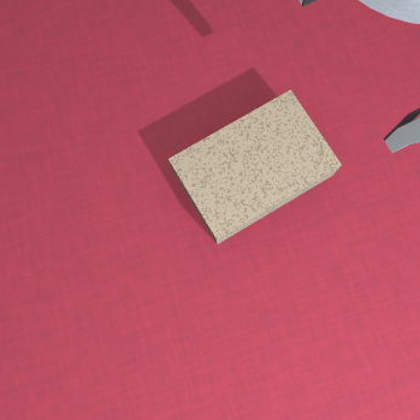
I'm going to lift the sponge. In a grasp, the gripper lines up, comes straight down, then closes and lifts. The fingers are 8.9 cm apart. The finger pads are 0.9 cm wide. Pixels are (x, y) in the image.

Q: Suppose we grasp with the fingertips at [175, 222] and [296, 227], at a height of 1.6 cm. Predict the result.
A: It slips out as the fingers close.
